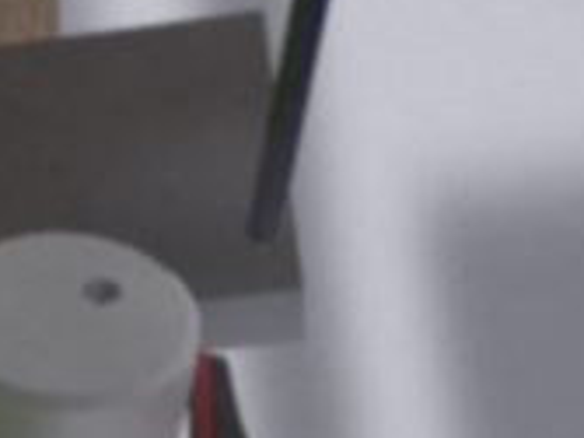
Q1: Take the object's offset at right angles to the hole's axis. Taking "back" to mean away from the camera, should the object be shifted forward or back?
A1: forward
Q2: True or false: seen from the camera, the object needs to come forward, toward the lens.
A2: True
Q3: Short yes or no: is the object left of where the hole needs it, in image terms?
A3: No
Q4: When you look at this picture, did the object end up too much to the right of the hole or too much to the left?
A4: right
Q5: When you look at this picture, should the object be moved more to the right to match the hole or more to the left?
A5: left
